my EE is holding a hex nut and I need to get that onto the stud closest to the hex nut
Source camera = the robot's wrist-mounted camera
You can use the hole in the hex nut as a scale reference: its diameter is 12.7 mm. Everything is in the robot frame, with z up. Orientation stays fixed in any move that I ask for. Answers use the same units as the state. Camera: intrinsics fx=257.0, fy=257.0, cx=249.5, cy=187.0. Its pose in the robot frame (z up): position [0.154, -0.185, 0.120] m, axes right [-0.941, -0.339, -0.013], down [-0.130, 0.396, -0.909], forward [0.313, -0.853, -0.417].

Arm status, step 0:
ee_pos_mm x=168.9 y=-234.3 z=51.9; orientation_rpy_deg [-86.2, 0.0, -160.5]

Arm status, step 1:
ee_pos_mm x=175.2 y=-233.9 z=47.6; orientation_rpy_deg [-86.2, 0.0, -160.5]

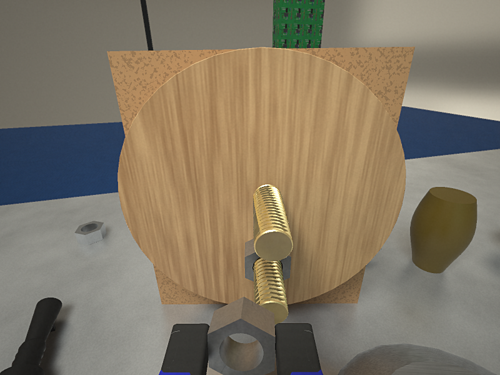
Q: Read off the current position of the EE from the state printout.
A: x=175.2 y=-233.9 z=47.6

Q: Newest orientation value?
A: [-86.2, 0.0, -160.5]

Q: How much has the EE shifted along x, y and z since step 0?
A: x=6.3 y=0.4 z=-4.3

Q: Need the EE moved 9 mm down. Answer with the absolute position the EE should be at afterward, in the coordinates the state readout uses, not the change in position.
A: x=175.2 y=-233.9 z=38.6
